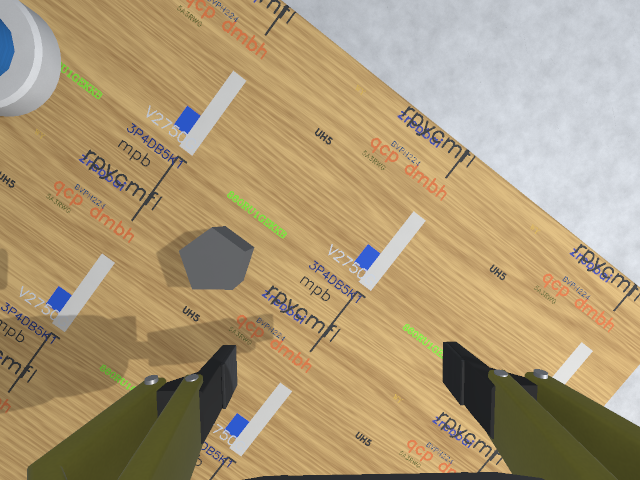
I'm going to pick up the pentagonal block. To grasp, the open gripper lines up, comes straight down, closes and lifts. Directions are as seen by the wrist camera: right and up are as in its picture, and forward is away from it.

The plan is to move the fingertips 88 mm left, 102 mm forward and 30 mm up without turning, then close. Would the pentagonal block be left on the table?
No

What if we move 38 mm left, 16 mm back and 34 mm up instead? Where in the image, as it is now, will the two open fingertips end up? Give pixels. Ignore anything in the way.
(141, 302) and (371, 299)

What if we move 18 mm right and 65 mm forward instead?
(287, 327) and (431, 325)

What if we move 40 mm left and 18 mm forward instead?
(174, 351) and (357, 348)

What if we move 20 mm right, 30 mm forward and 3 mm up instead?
(284, 338) and (455, 336)

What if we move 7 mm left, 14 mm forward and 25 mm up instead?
(231, 308) and (420, 306)

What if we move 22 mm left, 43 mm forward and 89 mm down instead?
(220, 477) and (380, 475)

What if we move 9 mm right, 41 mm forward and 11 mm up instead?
(269, 321) and (430, 319)

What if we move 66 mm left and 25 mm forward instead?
(133, 347) and (310, 344)
